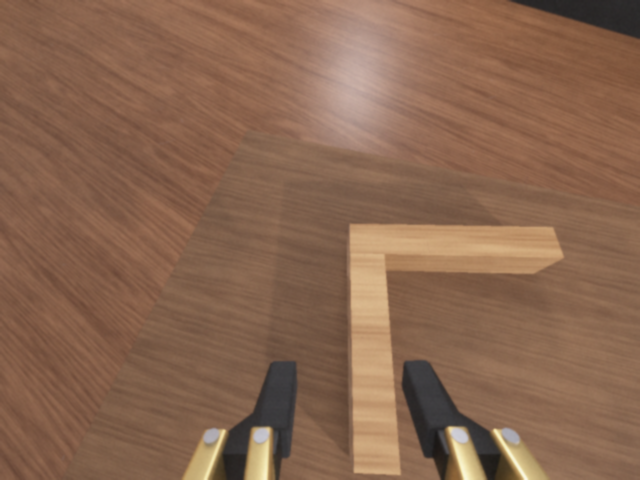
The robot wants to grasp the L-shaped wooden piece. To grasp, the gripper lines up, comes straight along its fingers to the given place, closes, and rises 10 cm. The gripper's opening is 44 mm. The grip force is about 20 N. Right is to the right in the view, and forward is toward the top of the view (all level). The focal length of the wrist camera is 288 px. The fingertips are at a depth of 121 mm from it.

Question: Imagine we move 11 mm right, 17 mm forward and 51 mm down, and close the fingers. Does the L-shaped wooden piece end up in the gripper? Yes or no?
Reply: Yes

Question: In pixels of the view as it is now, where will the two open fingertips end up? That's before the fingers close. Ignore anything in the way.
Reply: [324, 345] and [397, 345]

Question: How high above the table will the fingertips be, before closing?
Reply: 16 mm
